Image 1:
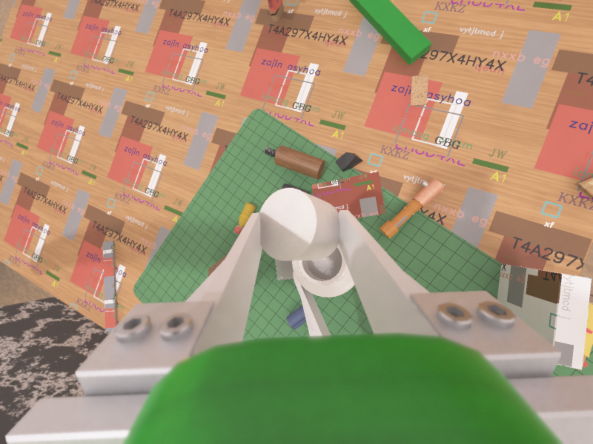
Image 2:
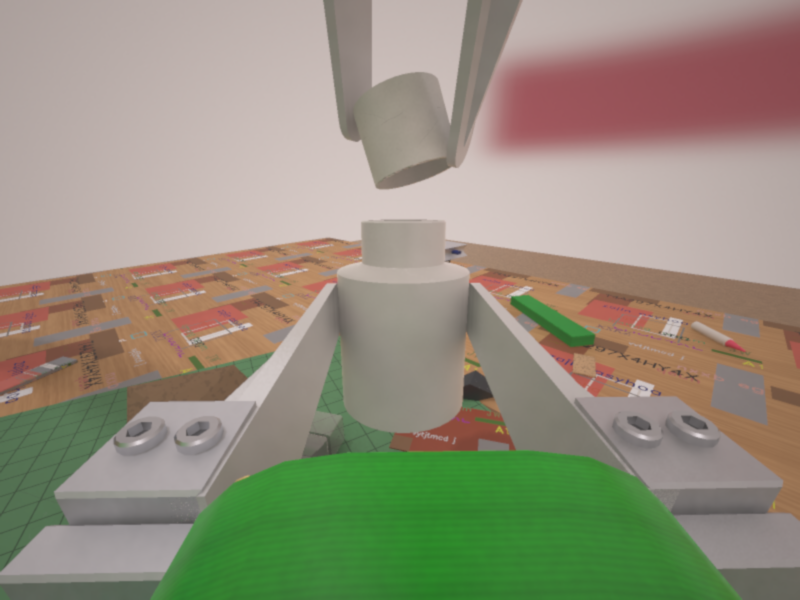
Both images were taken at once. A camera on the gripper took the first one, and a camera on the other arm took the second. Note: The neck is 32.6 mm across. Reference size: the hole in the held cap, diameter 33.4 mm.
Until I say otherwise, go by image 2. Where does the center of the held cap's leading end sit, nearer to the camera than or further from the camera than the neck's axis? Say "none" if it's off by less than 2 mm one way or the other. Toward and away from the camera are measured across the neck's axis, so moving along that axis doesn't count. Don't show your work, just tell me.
Further

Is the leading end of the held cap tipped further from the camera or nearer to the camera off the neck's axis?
Nearer

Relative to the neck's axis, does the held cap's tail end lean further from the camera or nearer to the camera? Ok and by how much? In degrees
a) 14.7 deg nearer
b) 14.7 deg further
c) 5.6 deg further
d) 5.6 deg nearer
c

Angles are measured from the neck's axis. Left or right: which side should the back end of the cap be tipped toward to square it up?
Right

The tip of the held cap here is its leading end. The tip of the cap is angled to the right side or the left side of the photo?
It is angled to the right side.
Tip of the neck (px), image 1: (321, 260)
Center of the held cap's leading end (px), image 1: (314, 229)
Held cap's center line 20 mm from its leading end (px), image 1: (295, 226)
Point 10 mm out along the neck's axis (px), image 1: (318, 260)
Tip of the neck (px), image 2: (403, 220)
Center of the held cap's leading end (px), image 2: (416, 174)
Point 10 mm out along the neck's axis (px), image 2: (403, 192)
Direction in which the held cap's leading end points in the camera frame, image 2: [0.29, 0.95, 0.15]
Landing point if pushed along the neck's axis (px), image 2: (416, 219)
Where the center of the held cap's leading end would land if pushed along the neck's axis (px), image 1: (319, 233)
